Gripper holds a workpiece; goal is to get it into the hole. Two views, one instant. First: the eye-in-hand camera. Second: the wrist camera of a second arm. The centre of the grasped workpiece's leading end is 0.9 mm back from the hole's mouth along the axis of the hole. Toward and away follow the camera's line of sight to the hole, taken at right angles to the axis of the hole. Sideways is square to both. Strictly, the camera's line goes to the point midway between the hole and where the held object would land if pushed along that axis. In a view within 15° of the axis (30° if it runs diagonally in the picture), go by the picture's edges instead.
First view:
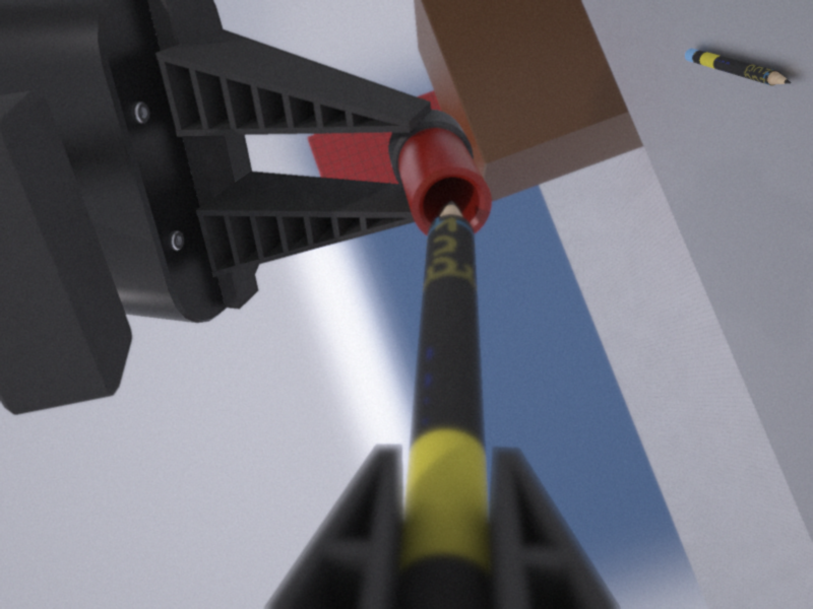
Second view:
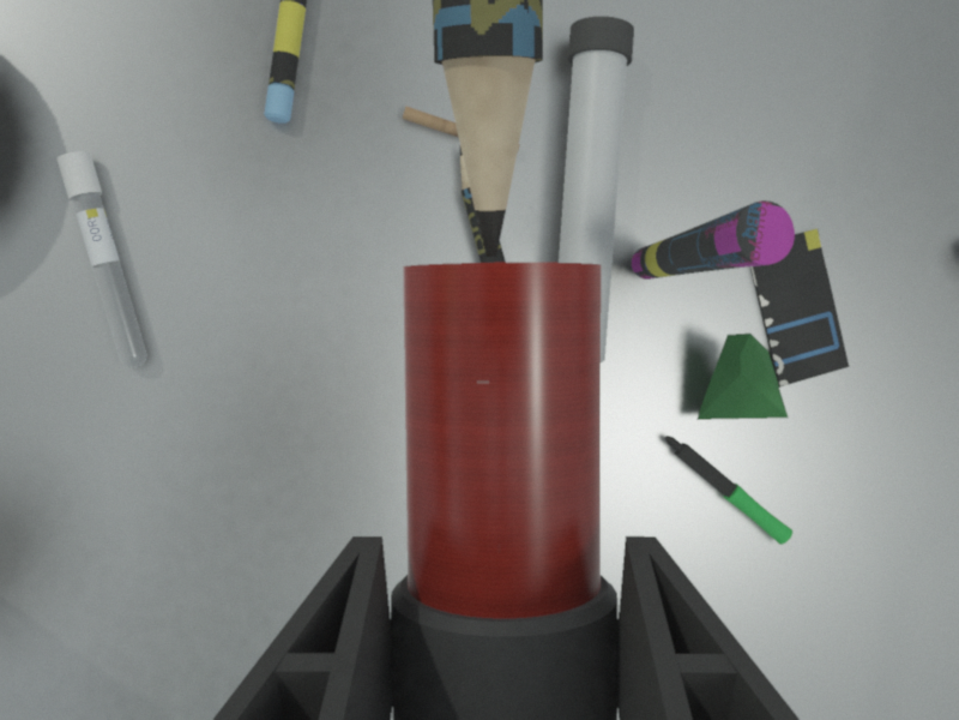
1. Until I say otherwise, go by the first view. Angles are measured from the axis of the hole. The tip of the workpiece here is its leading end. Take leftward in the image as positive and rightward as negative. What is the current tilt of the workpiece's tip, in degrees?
-9°
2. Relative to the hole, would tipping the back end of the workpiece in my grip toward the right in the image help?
Yes
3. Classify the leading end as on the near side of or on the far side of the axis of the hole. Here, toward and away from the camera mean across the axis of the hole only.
Near side
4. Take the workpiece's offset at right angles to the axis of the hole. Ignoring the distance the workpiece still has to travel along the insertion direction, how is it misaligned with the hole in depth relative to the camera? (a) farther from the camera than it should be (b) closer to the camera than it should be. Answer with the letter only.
b
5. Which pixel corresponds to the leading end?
(451, 203)
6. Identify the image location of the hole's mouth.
(451, 205)
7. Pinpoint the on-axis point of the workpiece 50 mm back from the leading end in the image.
(449, 333)
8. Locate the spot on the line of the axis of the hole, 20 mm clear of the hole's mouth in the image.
(469, 246)
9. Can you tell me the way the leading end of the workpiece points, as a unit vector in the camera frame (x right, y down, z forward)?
[0.06, -0.50, 0.86]
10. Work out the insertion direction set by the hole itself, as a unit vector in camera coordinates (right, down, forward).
[-0.11, -0.49, 0.86]
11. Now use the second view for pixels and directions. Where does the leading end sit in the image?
(491, 256)
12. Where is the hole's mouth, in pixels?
(501, 266)
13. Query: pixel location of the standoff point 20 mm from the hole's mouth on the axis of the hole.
(500, 27)
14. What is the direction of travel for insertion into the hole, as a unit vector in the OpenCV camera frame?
[0.01, 1.00, 0.07]
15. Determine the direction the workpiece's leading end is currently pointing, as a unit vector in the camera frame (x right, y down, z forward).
[0.02, 0.97, 0.24]
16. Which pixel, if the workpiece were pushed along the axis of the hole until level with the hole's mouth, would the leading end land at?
(491, 266)
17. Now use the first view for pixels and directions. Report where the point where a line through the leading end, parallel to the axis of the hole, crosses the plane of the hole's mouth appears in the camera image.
(450, 202)
